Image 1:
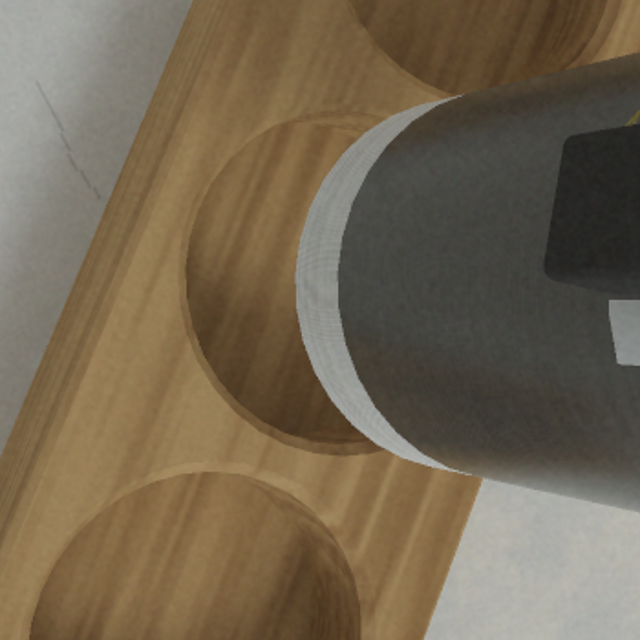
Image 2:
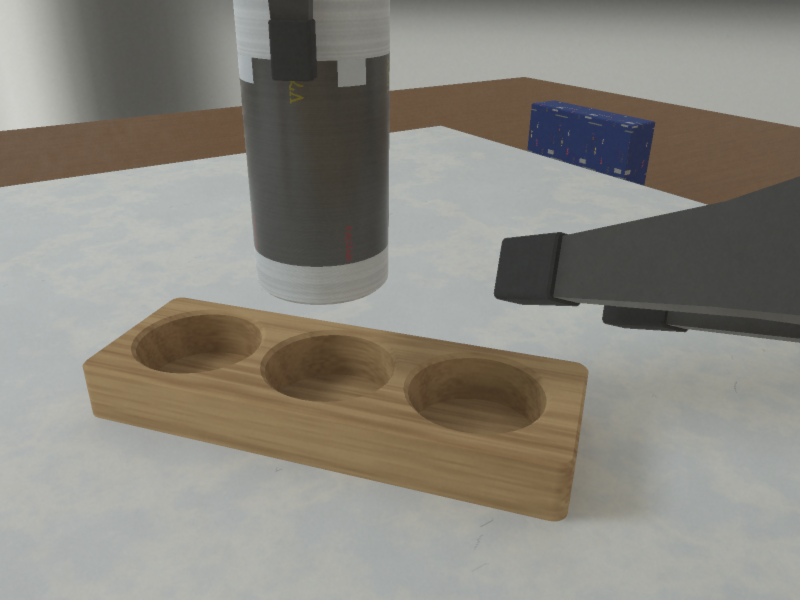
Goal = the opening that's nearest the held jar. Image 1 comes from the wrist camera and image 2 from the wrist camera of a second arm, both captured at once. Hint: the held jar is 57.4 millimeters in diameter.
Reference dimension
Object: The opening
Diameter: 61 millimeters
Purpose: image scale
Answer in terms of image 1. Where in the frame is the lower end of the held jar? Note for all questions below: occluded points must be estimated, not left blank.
(461, 285)

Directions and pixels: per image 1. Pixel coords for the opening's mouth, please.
(351, 277)

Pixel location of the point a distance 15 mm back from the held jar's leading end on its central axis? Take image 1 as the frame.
(508, 284)

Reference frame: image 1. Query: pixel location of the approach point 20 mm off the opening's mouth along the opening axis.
(398, 276)

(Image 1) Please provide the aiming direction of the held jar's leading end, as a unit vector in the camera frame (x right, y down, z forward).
[-0.46, -0.02, 0.89]

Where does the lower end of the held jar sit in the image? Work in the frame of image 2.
(323, 278)

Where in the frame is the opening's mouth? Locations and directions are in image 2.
(330, 362)

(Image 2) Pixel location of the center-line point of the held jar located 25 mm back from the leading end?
(321, 224)

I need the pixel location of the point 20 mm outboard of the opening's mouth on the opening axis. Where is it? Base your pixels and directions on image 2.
(328, 325)

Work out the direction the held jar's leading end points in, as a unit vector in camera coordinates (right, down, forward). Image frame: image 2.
[-0.01, 0.89, 0.45]

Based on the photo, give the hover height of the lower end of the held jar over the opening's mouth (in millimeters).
43.4

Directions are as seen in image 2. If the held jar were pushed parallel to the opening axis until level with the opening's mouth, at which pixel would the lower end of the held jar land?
(326, 362)

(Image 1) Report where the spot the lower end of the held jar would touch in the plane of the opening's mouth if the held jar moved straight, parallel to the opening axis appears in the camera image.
(349, 286)

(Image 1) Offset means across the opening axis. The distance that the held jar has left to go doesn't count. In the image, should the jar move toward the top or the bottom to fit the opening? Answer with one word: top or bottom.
top

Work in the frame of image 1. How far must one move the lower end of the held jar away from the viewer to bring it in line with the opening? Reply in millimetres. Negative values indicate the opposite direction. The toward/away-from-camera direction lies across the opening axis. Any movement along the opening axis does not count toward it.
0.2
